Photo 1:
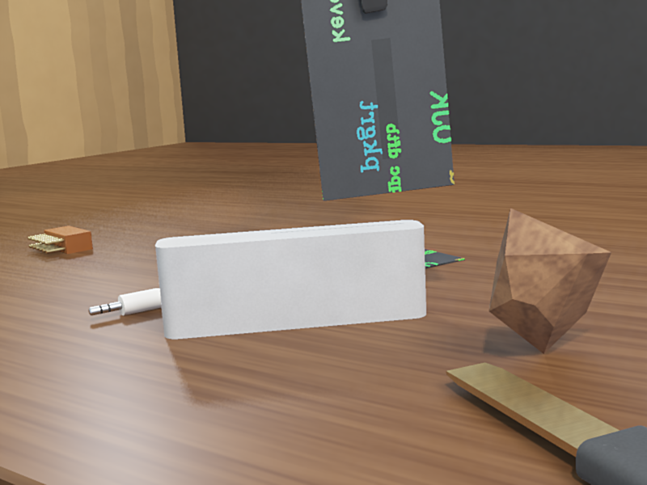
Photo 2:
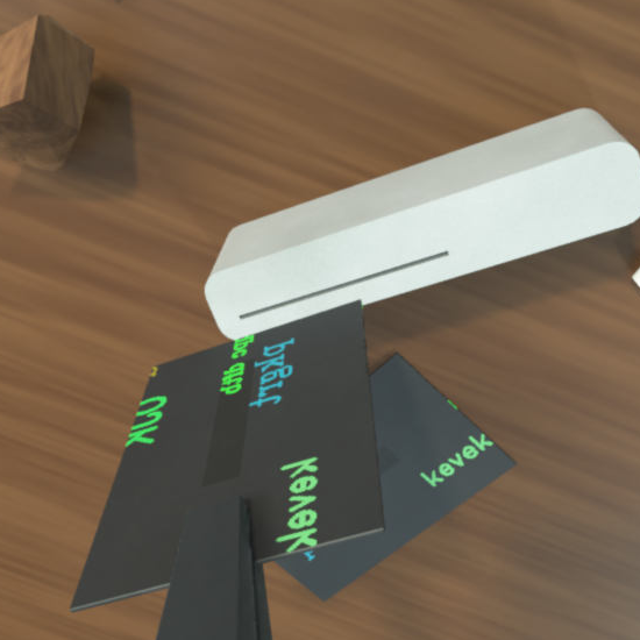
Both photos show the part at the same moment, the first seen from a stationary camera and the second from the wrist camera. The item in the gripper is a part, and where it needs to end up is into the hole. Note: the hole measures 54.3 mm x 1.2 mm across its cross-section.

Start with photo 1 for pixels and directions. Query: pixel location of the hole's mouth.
(338, 228)

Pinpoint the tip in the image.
(389, 192)

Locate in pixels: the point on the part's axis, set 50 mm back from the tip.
(377, 67)

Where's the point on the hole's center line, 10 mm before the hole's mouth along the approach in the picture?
(336, 203)

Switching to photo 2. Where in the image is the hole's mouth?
(340, 286)

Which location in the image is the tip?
(254, 334)

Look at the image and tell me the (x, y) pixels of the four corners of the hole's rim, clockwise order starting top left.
(242, 314), (443, 251), (444, 256), (244, 318)

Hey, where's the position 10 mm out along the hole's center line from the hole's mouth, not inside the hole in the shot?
(338, 302)

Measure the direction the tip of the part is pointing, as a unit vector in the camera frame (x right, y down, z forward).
[0.07, -0.49, 0.87]

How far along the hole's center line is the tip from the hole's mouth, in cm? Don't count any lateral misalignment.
1.3 cm

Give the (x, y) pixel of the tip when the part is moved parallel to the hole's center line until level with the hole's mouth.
(260, 313)

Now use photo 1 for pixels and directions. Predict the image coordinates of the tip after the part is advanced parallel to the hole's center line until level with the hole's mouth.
(390, 223)

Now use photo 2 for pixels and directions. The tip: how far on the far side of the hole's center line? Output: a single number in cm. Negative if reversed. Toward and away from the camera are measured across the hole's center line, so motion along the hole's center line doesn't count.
1.1

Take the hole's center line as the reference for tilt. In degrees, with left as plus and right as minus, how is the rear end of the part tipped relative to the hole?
-3.5°
